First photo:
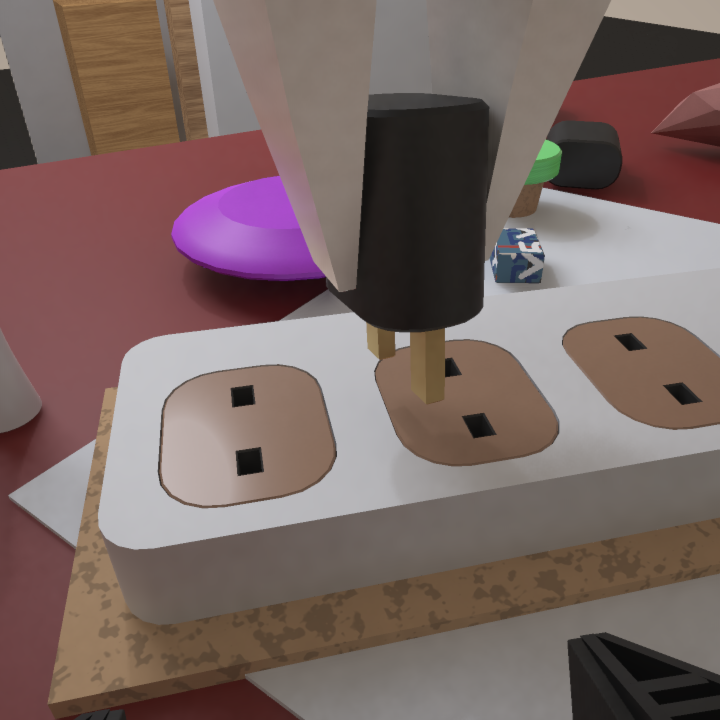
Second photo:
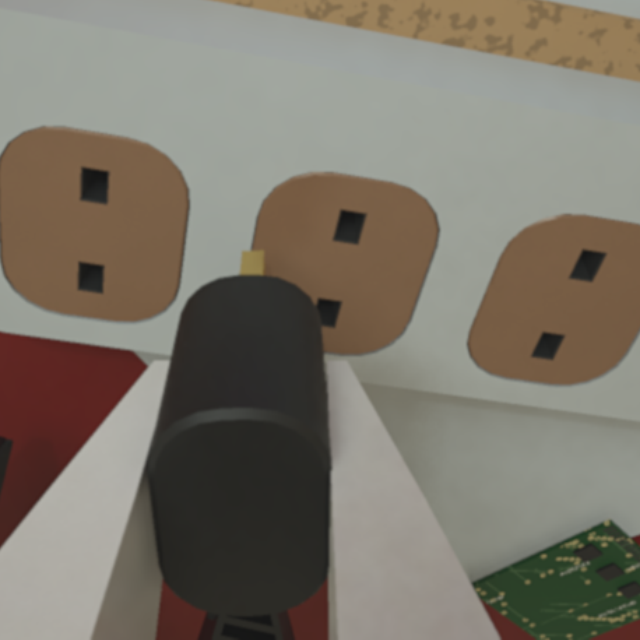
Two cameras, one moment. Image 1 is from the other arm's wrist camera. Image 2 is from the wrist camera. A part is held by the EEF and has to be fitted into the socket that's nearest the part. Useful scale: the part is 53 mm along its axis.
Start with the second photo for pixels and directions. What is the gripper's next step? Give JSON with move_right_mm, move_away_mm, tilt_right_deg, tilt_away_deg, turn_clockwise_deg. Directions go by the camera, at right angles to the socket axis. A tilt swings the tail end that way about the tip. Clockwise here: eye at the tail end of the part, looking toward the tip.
{"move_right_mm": 15.9, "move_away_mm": -2.1, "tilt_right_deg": -1, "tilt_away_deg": 9, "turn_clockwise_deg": 11}
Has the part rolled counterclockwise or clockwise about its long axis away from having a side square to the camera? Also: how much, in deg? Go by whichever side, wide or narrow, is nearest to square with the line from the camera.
counterclockwise, 5°
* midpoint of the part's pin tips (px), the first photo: (403, 373)
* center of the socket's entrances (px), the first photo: (461, 394)
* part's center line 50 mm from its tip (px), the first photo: (395, 120)
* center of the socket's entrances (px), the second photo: (337, 271)
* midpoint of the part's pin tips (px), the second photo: (255, 315)
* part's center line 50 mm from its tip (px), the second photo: (243, 506)
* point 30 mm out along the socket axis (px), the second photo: (342, 377)
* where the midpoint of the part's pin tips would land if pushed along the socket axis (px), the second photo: (258, 278)
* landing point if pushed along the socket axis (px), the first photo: (402, 417)
